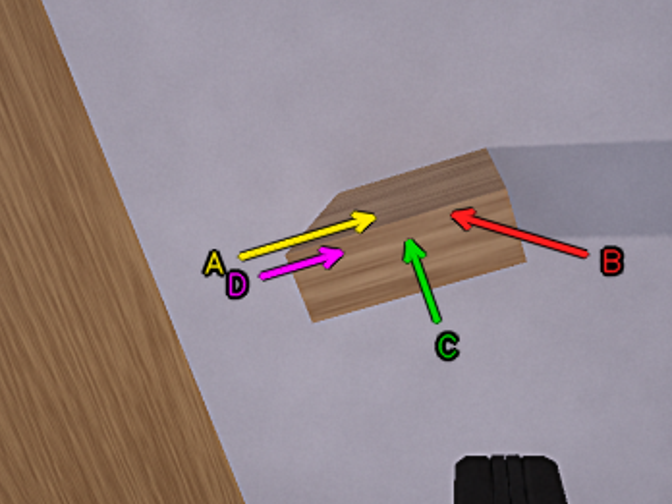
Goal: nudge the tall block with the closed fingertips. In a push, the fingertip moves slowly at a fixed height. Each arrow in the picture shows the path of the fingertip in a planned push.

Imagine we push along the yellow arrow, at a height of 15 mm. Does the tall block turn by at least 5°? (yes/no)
no
